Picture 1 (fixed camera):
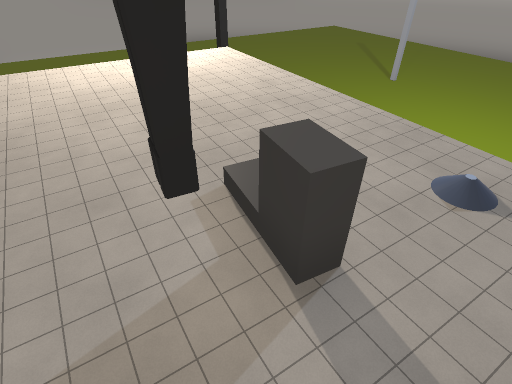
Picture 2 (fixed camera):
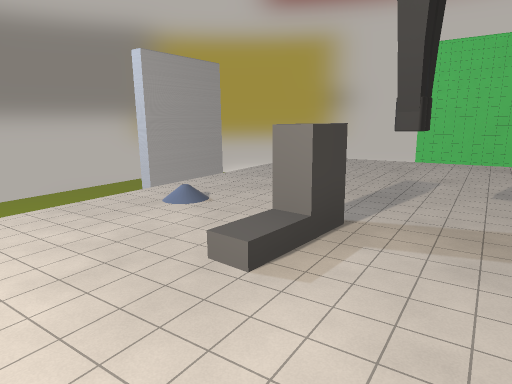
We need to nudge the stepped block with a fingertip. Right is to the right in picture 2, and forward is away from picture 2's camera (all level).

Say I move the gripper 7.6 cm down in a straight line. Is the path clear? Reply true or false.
false
